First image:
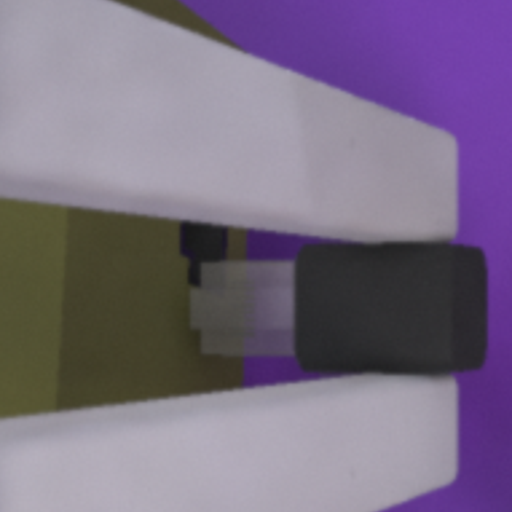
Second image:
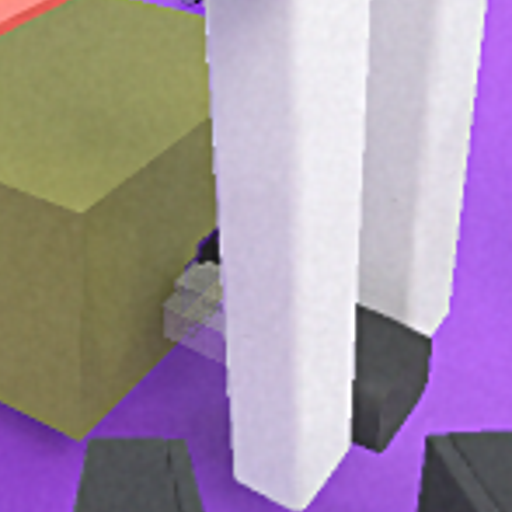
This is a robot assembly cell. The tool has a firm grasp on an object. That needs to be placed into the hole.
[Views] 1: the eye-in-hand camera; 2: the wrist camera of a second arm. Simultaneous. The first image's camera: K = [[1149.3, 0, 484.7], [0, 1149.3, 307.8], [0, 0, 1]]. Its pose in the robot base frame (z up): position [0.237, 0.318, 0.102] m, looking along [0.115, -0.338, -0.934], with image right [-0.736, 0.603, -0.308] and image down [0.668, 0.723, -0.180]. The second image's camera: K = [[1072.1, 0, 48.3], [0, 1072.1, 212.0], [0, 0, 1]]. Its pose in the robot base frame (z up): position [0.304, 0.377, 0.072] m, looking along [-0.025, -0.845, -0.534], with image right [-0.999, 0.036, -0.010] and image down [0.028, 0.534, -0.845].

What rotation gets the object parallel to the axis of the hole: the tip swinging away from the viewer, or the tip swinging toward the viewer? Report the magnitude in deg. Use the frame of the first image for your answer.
Toward, 3°

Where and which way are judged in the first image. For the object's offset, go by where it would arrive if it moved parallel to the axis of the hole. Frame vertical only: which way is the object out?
Toward the bottom

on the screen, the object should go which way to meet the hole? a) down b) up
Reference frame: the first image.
b

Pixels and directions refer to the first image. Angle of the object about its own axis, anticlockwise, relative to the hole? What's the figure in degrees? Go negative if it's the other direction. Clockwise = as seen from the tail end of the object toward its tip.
10

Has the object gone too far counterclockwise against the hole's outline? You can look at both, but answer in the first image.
Yes

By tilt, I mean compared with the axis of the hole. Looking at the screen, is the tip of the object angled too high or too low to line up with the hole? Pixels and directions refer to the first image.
Too high

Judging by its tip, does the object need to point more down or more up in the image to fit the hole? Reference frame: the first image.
down

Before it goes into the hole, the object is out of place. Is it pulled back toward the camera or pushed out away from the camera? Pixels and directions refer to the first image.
Pulled back

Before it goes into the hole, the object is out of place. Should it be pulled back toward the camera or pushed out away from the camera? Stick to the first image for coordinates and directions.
Pushed out
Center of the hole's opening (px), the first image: x=208, y=238
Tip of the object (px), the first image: x=213, y=308
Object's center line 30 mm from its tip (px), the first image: x=428, y=308
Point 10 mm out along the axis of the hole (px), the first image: x=276, y=231
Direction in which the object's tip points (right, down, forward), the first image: [-0.94, 0.00, 0.34]
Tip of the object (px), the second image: x=185, y=297
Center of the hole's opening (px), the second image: x=206, y=269
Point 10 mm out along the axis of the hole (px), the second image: x=263, y=291
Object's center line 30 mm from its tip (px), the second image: x=368, y=378
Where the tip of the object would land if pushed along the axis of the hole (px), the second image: x=174, y=293
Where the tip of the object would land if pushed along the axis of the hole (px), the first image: x=201, y=309

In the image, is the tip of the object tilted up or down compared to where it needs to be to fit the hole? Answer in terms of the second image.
up

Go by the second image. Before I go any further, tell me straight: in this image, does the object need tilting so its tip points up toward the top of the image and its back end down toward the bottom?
No
